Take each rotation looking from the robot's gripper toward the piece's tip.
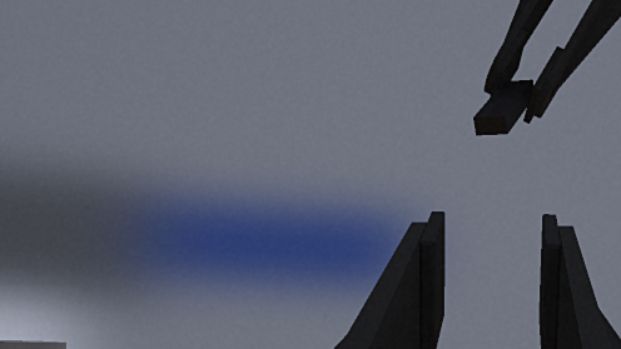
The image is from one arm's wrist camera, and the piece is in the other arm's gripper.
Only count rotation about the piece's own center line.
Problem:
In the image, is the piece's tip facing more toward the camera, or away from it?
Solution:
Toward

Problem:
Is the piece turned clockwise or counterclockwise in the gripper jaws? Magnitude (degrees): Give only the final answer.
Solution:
Clockwise, 29 degrees
